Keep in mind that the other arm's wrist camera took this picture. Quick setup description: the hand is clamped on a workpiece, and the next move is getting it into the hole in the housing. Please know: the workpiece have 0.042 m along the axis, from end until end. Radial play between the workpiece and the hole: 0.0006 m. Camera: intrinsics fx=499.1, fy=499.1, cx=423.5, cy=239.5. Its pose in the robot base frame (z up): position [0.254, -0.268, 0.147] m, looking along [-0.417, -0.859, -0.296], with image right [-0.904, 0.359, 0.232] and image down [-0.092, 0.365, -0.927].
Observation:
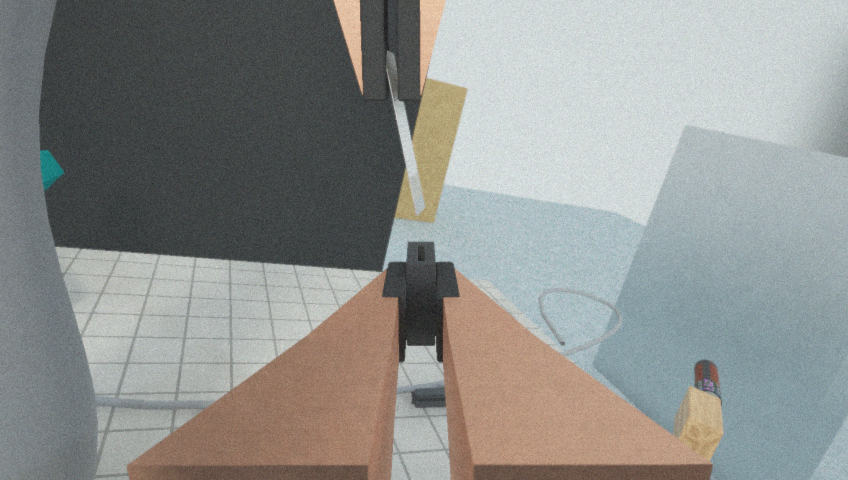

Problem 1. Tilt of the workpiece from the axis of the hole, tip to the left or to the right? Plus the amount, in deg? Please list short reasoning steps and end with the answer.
Tip at (420,211)
30 mm back along its center line: (398,99)
If it were straight, that would be at (420,97)
The difference has a component of 23.1 px to the left
At about 3.89 px/mm, that's 23.1 / 3.89 = 5.9 mm
Its rear end leans asin(5.9 / 30) = 11° that way, so its tip points to the right
Answer: Right, 11°

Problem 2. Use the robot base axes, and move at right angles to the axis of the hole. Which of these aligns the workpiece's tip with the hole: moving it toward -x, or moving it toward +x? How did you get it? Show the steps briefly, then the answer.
Move to the right ≈ 0.0 mm, along [-0.91, 0.35, 0.23]
Move further from the camera ≈ -2.1 mm, along [-0.36, -0.93, 0.00]
x: 0.0 × -0.91 + -2.1 × -0.36 = 0.8 mm
Answer: +x

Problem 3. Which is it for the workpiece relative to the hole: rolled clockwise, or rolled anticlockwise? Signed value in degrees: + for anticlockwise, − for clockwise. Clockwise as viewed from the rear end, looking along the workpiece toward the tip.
-10

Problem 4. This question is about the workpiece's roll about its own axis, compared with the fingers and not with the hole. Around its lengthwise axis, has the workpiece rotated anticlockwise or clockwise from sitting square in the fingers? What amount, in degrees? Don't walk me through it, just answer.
Clockwise, 10°

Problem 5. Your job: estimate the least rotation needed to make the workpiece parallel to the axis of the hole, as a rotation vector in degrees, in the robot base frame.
[-9, -9, 1]

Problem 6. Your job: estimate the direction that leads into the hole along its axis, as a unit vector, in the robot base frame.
[-0.21, 0.08, -0.97]

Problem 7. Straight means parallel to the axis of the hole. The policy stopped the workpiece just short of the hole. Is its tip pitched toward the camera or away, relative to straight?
Its tip is pitched toward the camera.

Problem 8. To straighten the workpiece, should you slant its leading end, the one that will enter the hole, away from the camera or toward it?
away

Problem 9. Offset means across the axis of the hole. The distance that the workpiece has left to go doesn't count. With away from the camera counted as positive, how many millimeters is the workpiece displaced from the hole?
2.1 mm

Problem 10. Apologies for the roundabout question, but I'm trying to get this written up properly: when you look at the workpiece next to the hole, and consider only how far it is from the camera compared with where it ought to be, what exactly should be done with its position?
Move it closer to the camera

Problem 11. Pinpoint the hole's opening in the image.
(420,252)

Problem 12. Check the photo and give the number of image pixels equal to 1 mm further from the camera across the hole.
1.2

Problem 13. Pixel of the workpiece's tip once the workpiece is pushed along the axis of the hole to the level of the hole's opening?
(420,249)
